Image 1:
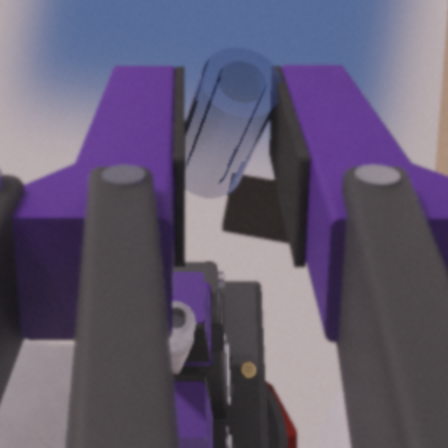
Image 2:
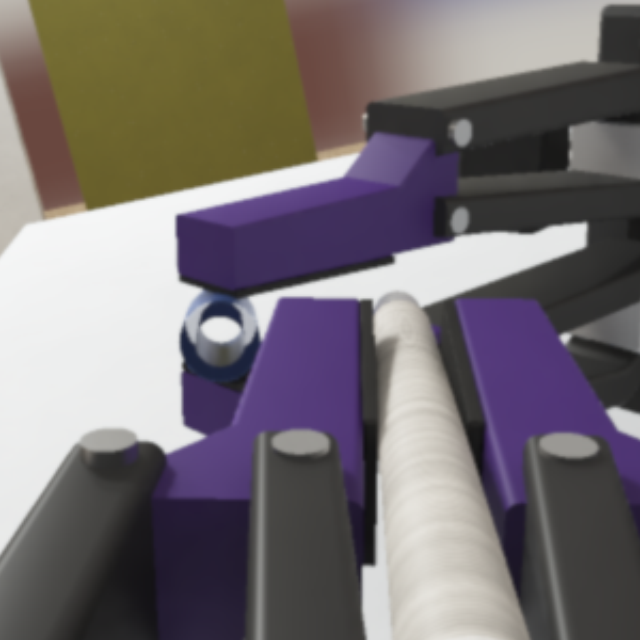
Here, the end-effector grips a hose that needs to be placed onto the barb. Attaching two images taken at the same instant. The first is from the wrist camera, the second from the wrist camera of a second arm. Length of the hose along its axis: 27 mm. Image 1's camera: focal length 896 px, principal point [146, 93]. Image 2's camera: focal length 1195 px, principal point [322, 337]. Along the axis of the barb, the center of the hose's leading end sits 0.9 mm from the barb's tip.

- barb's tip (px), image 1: [176, 318]
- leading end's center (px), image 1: [206, 167]
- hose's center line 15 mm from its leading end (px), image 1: [224, 123]
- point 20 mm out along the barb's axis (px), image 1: [186, 287]
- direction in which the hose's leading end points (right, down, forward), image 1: [-0.13, 0.52, 0.84]
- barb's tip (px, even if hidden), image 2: [396, 309]
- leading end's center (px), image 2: [220, 342]
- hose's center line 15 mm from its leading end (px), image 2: [220, 329]
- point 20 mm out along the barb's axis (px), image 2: [391, 285]
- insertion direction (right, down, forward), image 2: [-0.02, 0.22, -0.98]
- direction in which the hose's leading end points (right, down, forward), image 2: [0.08, 0.13, -0.99]
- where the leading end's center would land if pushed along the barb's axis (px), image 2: [219, 343]
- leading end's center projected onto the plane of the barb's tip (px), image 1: [206, 169]

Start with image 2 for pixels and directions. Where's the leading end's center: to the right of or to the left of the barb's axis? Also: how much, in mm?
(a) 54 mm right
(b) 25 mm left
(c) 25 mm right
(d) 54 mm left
b

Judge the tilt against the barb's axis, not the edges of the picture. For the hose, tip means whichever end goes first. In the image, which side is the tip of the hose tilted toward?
Right

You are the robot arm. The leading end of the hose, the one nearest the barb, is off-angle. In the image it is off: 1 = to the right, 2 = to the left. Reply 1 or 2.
1

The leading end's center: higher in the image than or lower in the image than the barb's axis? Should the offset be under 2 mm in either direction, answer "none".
lower

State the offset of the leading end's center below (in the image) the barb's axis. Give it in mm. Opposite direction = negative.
5

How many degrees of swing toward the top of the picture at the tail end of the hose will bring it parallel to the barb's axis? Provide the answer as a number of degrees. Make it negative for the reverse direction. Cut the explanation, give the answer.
5.1

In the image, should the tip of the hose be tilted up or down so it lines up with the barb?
down

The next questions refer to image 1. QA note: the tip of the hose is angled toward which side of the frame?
Left

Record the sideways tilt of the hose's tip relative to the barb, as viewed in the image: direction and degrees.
Left, 3.4°
